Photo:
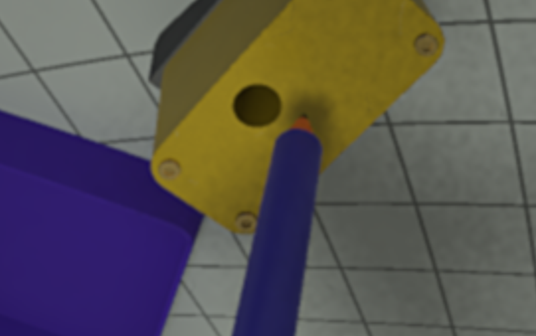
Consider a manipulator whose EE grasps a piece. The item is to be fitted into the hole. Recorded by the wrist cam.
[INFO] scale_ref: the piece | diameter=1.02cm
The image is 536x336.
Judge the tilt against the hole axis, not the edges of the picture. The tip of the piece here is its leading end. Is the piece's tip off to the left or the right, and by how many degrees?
The right, 10.0°
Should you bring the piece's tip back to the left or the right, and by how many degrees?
The left, 10.0°
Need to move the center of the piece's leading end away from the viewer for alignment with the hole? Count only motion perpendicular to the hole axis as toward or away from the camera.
Yes
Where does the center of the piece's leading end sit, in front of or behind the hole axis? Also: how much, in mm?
2 mm in front
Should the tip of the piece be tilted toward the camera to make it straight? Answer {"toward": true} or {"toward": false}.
{"toward": false}
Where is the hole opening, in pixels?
(257, 106)
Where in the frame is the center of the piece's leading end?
(304, 115)
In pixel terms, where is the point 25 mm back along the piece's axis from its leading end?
(293, 175)
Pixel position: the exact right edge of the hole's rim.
(281, 102)
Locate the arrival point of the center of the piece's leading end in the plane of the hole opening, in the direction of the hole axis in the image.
(299, 92)
